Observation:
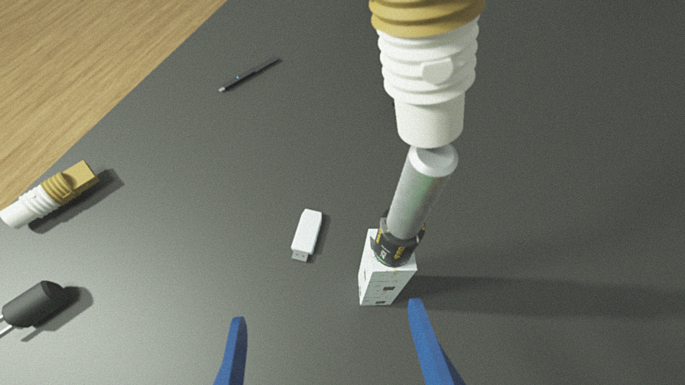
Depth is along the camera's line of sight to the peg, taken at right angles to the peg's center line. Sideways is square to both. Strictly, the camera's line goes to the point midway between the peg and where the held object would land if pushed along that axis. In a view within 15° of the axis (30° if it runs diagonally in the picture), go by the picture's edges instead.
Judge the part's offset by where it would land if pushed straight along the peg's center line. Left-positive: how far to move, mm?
-4.9 mm
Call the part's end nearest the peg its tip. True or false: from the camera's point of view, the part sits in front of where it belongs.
False
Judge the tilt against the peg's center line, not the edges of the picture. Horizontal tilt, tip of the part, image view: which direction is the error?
Right
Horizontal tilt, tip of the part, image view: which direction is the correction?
Left
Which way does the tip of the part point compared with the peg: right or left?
Right
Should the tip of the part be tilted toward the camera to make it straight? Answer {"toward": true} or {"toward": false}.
{"toward": false}
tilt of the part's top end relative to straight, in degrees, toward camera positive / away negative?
-7°
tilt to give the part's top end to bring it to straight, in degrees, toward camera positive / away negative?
+7°
